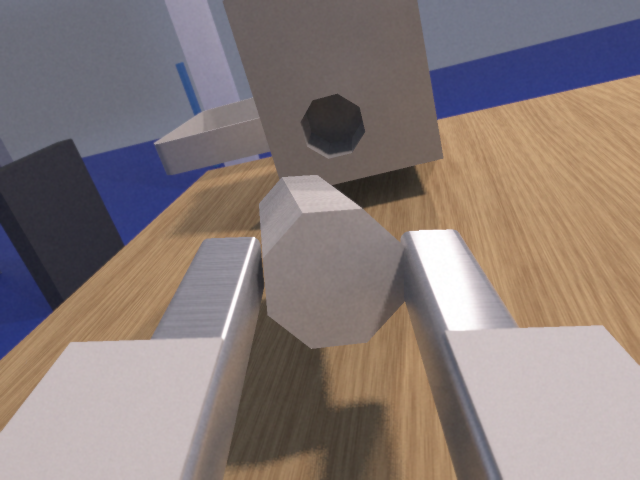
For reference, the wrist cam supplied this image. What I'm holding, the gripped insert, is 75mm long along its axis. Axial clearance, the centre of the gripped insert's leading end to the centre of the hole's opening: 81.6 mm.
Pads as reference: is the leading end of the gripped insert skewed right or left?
left
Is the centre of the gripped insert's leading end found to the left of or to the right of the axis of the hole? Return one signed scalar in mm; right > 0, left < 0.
-8
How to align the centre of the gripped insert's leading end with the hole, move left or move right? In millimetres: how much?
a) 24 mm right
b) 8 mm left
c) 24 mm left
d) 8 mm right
d
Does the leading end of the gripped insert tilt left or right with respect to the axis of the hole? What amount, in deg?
left, 11 degrees
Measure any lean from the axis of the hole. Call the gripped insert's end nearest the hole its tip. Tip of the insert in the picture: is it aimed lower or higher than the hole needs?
lower
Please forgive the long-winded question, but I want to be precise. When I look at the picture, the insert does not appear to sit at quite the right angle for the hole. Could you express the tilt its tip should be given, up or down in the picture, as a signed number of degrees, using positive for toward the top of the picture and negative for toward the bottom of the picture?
+13°
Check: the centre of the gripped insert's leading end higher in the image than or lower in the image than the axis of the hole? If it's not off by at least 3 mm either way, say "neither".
lower
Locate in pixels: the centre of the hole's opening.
(332, 127)
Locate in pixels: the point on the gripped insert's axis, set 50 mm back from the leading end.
(320, 251)
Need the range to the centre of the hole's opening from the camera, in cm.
24.8 cm
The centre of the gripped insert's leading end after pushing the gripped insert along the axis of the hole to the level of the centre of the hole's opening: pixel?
(316, 154)
